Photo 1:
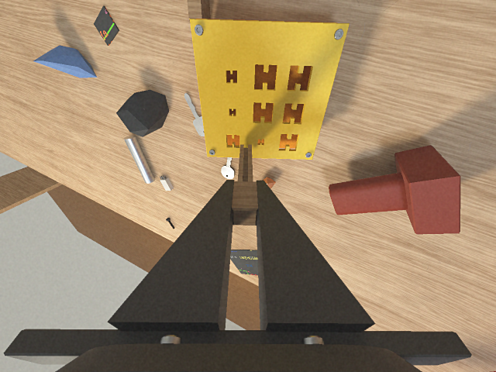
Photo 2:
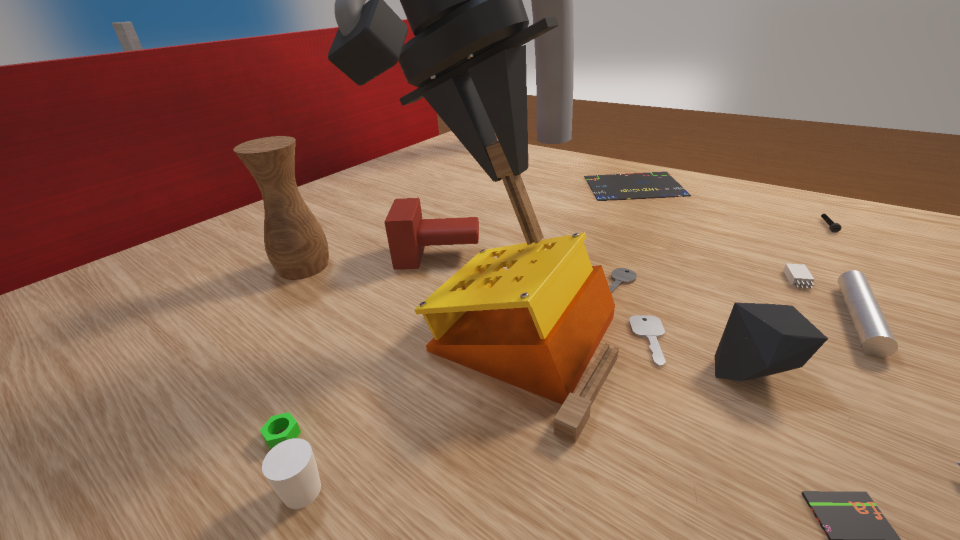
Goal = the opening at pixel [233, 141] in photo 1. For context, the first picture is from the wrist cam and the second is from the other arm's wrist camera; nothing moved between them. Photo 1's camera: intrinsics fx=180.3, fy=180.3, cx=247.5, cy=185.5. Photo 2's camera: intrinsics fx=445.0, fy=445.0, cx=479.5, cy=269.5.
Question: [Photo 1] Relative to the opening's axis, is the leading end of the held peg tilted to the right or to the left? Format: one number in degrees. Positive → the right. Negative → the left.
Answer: -1
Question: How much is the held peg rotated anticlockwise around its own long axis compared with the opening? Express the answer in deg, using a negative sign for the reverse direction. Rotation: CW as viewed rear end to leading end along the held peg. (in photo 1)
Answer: 0
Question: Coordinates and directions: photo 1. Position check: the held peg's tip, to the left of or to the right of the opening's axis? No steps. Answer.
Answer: right
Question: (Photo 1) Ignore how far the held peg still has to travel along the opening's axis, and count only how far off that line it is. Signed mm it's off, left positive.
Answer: -12.1 mm
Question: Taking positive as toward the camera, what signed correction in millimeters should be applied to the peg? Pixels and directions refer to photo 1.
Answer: +4.8 mm
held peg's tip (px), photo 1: x=245, y=149
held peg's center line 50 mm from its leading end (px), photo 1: x=245, y=182
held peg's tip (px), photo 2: x=535, y=241
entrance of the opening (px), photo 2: x=546, y=246
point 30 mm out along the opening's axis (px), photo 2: x=533, y=211
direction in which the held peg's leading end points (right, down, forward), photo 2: [0.38, 0.88, 0.29]
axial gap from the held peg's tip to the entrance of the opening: 3.5 mm
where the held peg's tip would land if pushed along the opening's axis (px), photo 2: x=537, y=245
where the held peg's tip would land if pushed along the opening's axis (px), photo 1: x=245, y=147
